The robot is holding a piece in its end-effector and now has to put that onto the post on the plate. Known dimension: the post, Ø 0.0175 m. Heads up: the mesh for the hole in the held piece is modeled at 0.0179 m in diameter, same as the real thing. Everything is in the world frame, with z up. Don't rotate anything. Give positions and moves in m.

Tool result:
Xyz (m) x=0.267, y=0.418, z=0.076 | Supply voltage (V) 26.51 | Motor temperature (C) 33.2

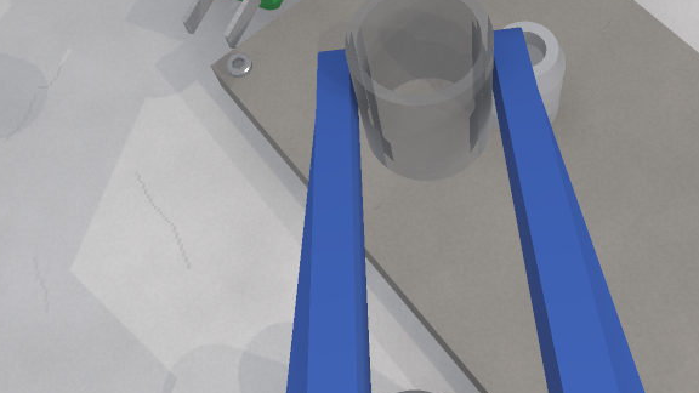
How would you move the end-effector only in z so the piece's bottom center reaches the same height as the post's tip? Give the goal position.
x=0.267, y=0.418, z=0.050
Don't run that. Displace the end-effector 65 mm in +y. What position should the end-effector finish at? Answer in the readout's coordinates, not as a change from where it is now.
x=0.267, y=0.483, z=0.076
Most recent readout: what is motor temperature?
33.2 C
